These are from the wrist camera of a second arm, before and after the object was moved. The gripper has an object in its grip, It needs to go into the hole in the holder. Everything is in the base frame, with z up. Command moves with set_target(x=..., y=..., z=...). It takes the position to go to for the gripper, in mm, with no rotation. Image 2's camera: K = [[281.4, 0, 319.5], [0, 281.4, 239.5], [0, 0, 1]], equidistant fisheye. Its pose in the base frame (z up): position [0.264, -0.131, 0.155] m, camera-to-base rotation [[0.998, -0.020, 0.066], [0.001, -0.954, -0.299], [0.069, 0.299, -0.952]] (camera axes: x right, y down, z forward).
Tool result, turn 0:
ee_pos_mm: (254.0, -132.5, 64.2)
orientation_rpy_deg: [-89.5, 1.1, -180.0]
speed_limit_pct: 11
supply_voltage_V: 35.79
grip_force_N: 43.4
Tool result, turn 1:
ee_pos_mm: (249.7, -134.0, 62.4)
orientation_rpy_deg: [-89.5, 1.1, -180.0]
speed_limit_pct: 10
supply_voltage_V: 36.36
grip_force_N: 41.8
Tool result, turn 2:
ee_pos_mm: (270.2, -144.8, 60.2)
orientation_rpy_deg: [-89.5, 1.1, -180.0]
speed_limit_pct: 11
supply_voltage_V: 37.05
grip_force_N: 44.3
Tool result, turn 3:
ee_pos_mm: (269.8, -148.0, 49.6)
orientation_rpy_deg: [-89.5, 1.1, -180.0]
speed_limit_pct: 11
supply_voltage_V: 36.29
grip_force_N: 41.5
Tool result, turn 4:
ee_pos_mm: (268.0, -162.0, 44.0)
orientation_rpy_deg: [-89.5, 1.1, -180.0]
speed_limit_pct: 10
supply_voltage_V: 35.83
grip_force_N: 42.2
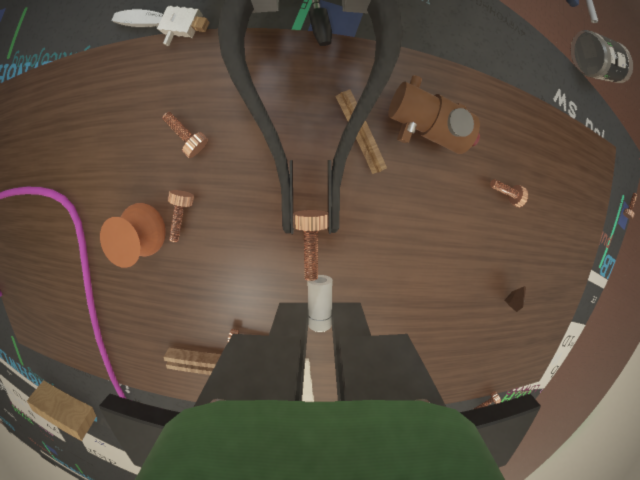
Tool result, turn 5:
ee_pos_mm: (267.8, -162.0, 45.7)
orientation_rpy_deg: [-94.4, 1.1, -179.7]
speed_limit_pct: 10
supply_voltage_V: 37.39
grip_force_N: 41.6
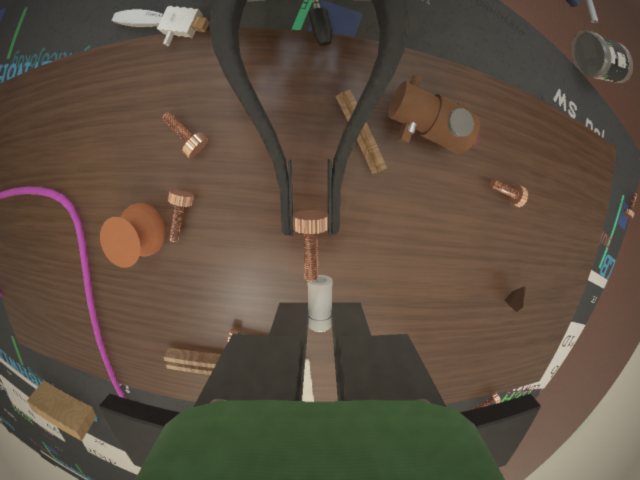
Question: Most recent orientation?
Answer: [-94.4, 1.1, -179.7]

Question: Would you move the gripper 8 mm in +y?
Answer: set_target(x=267.8, y=-154.0, z=45.7)

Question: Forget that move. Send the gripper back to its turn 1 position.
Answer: set_target(x=249.7, y=-134.0, z=62.4)
